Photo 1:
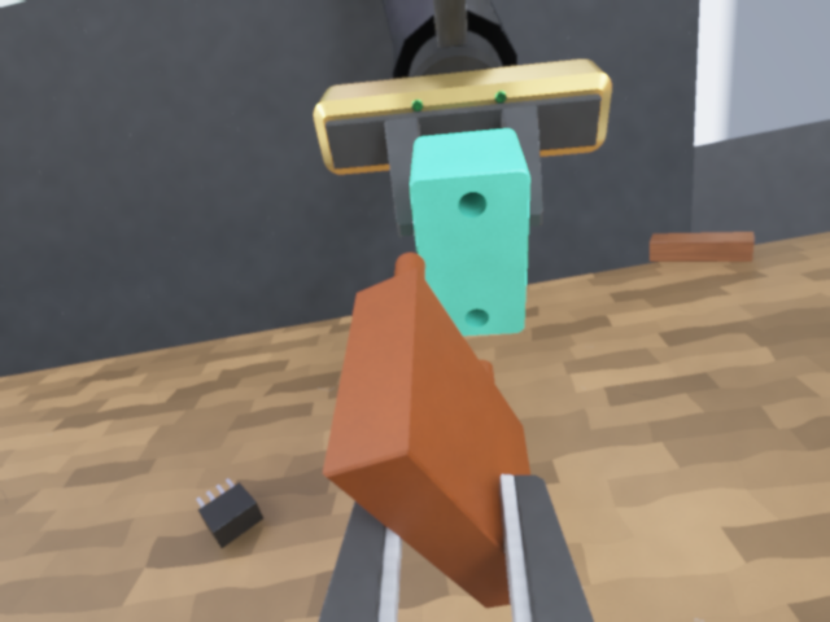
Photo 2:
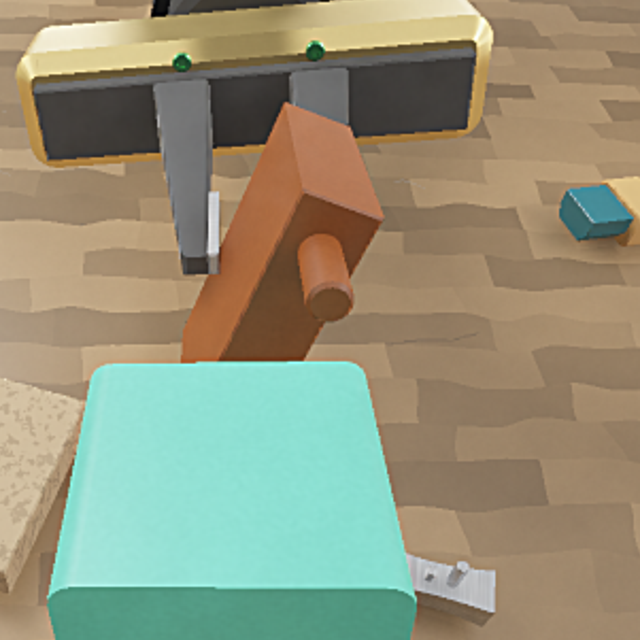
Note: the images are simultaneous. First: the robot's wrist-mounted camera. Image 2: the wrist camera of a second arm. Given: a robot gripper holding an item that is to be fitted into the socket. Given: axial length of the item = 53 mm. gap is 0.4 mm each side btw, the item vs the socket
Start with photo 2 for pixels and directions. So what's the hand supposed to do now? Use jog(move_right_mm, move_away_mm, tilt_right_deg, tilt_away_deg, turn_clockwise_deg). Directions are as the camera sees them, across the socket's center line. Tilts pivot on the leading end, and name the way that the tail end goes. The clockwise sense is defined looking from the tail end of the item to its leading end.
jog(-7.4, 0.3, 0, -2, 23)
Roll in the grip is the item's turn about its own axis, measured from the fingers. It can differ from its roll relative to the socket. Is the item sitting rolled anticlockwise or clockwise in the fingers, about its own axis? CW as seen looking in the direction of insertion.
anticlockwise
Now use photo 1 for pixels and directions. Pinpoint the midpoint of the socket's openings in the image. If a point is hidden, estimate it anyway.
[474, 266]
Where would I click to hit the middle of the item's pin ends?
[448, 319]
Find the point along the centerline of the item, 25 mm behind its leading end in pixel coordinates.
[451, 404]
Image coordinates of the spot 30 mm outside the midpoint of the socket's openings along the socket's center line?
[482, 341]
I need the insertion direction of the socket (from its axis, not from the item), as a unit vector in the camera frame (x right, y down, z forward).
[0.04, -0.63, 0.78]
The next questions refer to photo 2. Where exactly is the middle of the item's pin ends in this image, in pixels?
[274, 404]
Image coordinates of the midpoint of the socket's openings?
[223, 527]
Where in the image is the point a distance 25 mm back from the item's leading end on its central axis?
[266, 312]
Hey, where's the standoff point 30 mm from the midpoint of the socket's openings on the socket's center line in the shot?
[223, 375]
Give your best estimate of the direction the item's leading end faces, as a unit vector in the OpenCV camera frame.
[-0.04, 0.58, -0.81]
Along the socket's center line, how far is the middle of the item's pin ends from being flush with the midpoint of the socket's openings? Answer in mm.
22 mm
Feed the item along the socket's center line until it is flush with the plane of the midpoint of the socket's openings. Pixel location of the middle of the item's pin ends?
[284, 524]
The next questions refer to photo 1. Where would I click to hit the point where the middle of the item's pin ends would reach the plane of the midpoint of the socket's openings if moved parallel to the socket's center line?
[447, 266]
